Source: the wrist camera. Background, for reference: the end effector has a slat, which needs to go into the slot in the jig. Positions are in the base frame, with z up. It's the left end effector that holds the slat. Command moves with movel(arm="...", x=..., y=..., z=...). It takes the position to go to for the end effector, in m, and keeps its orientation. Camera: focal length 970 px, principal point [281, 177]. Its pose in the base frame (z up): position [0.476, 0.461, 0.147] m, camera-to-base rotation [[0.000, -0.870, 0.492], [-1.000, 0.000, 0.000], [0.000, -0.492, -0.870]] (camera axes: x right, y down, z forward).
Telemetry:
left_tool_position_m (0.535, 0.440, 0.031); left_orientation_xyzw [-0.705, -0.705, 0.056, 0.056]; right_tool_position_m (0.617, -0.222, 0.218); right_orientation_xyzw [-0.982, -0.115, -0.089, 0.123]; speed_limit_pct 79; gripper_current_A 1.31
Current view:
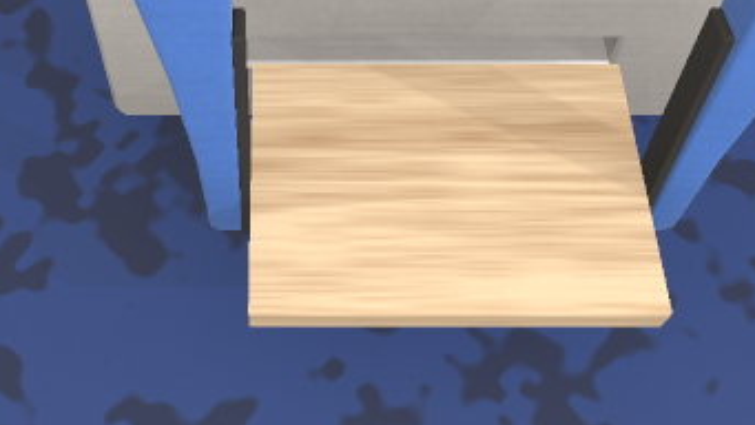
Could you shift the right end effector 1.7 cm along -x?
movel(arm="right", x=0.600, y=-0.222, z=0.218)
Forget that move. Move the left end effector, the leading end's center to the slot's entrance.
movel(arm="left", x=0.538, y=0.441, z=0.032)
